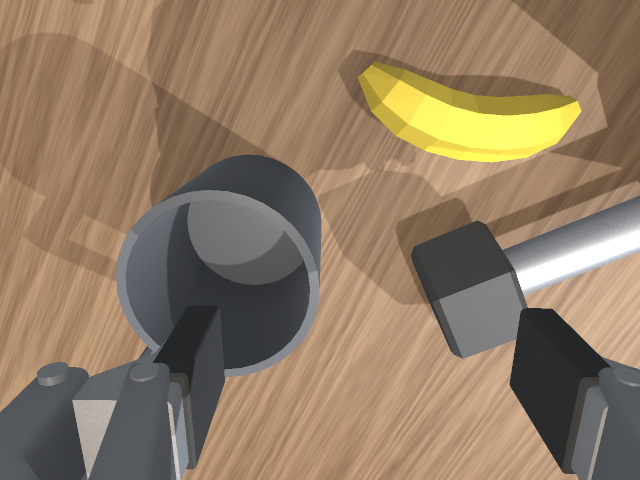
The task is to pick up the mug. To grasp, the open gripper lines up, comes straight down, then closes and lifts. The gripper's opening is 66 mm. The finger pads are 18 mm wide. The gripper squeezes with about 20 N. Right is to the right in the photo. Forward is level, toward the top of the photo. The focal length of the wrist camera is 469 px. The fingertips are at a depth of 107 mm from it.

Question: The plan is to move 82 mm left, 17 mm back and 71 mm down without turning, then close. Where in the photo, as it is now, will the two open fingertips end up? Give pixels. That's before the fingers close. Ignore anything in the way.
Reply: [51, 285] and [222, 287]

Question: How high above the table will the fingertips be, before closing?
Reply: 75 mm

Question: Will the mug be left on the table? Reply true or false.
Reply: false

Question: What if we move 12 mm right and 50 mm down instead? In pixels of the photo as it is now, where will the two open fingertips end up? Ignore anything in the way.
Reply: [289, 264] and [490, 266]

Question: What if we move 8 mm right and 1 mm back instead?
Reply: [259, 351] and [550, 353]

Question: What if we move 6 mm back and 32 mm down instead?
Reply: [247, 306] and [469, 308]

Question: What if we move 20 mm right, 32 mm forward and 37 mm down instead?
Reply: [315, 174] and [551, 176]

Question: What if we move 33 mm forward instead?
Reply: [212, 205] and [534, 207]

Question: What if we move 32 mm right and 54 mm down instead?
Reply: [350, 261] and [548, 263]

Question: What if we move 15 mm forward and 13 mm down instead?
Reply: [230, 262] and [501, 264]

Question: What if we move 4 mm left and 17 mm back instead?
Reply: [211, 408] and [488, 411]
